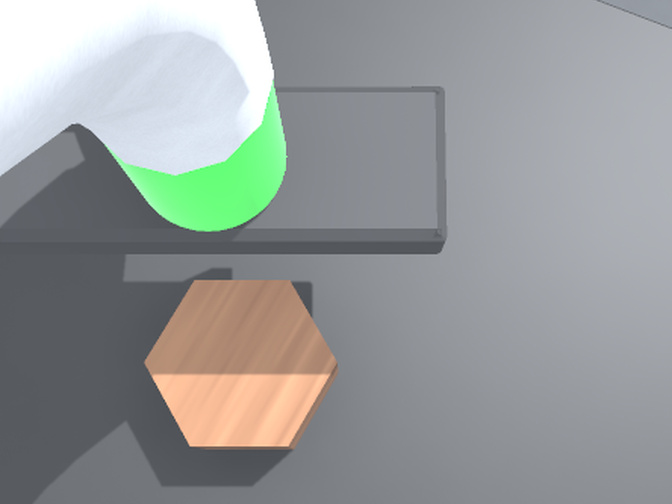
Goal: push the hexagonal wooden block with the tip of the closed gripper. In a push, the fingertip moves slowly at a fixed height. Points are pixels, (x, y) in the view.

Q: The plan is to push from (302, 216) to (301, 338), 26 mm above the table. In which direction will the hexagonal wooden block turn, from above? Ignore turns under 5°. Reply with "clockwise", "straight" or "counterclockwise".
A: clockwise
